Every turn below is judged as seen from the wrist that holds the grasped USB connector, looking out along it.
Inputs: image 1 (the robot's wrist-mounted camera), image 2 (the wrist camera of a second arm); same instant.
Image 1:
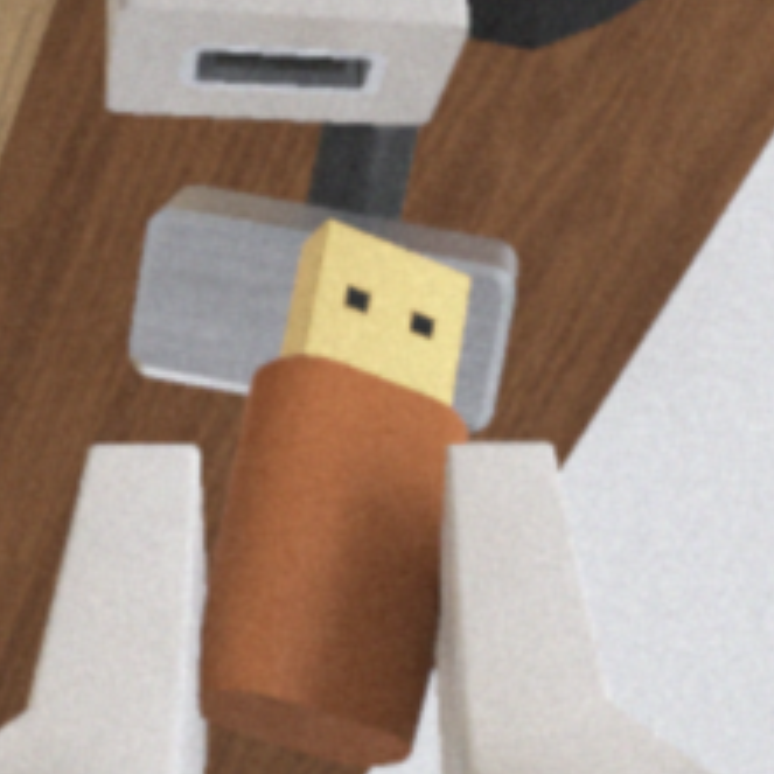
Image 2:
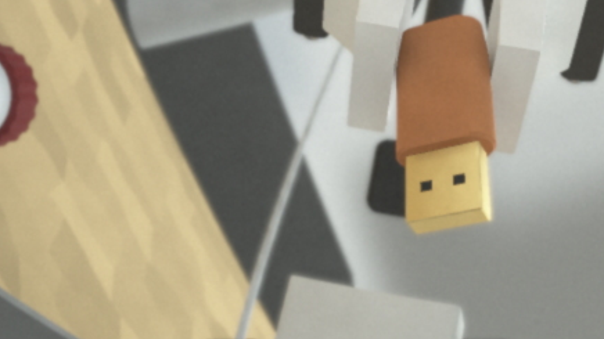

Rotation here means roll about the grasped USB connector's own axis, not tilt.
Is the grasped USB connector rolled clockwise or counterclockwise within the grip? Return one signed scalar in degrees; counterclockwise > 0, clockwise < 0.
-26.0
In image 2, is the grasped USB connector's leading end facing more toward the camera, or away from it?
toward
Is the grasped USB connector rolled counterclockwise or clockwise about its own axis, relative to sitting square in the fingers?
clockwise
